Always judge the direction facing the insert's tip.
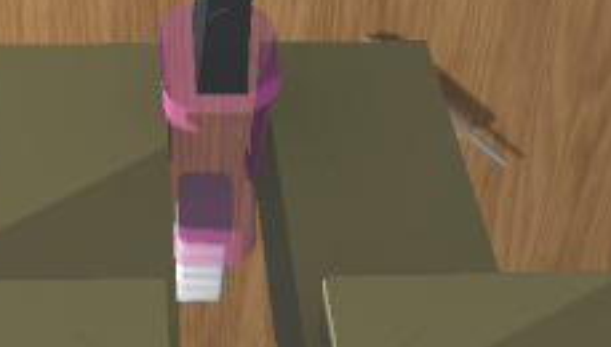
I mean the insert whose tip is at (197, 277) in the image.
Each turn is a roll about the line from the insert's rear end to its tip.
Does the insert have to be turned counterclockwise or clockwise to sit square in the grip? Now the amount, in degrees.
0.1° clockwise
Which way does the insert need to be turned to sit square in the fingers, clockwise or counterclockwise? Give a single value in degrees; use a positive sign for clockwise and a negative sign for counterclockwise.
0.1
